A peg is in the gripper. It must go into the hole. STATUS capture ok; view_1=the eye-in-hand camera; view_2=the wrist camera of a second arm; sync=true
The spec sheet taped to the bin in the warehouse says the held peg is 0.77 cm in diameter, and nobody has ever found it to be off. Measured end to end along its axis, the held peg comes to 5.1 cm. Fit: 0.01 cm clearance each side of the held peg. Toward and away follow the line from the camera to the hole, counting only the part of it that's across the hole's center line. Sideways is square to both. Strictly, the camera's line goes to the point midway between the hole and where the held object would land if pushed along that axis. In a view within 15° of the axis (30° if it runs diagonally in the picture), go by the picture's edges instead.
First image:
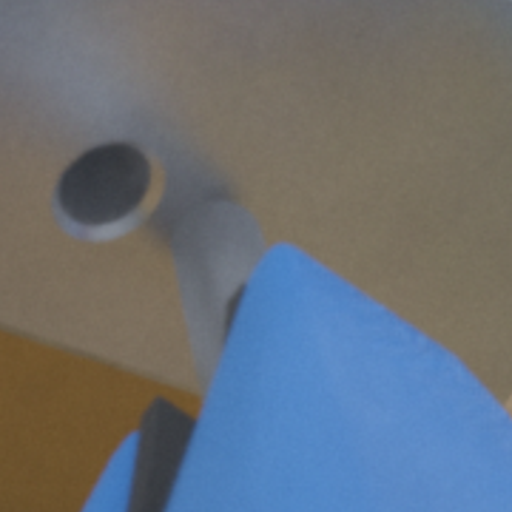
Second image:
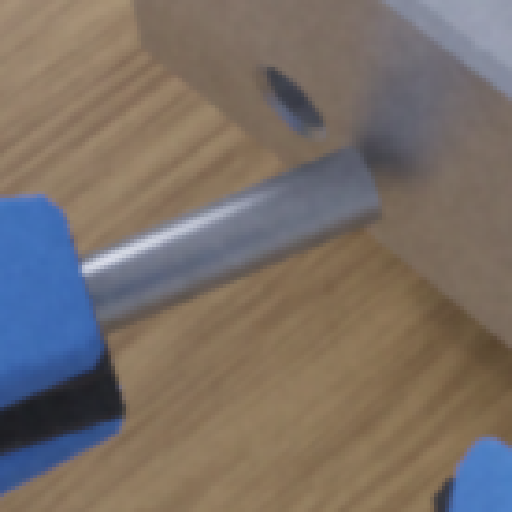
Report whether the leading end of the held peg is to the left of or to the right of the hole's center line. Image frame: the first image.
right
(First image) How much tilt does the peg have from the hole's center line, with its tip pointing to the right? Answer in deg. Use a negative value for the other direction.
8
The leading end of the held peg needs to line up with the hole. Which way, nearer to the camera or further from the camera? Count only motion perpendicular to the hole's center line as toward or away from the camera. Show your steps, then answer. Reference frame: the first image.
The first image: tip at (216, 243), hole at (109, 191)
The second image: tip at (364, 183), hole at (289, 103)
Let g be the gap along the axis, d the offset away from the first image's camera, and s the offset to the right in the first image
s ≈ 5.2 mm
In the first image it looks 8.4 mm out along the axis: 0.65 g + 0.76 d - 0.02 s = 8.4
In the second image it looks 0.0 mm out along the axis: 0.94 g + 0.03 d - 0.34 s = 0.0
Solving: g = 1.6 mm, d = 9.8 mm
So: nearer
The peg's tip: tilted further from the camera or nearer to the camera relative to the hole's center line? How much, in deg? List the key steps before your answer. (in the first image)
Tip at (216, 243)
10 mm back along its center line: (229, 293)
If it were straight, that would be at (264, 316)
The difference has a component of 31.4 px nearer to the camera
At about 9.01 px/mm, that's 31.4 / 9.01 = 3.5 mm
Its back end leans asin(3.5 / 10) = 20° that way, so its tip points further from the camera
So: further, 20 degrees
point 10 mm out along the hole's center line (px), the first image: (152, 263)
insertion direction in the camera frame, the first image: [-0.41, -0.45, 0.80]
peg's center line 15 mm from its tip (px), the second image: (219, 243)
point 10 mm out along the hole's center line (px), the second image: (217, 172)
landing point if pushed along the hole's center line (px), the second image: (375, 172)
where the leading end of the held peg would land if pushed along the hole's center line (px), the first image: (209, 232)
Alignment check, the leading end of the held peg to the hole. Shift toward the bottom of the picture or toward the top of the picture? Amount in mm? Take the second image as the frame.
up, 10.4 mm
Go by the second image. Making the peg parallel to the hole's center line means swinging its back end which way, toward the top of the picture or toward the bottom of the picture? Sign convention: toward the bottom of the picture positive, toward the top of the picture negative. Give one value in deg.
21
